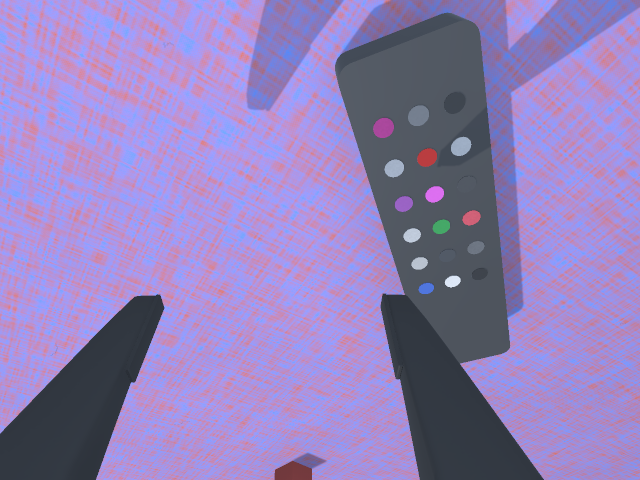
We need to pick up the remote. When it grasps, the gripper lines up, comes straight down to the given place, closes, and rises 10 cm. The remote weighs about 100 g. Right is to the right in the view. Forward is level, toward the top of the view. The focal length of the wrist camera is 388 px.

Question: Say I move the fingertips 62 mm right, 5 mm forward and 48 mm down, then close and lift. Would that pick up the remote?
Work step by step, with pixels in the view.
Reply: Open fingertips: (348, 203) and (513, 204)
Their height above the table: 9 mm
Way in: clear.
The fingers overlap it by 9 mm from their tips.
Width at the pads: 49 mm
Once gripped, the pads press on it about 20° from head-on.
Weight: about 100 g
Center of mass: (439, 236), 17 mm horizontally from the middle of where it's gripped
The pads can hold that.
Answer: Yes

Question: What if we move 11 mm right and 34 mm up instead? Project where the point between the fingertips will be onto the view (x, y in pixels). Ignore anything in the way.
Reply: (308, 396)

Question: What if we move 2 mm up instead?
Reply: (272, 304)

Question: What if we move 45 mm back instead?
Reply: (281, 383)
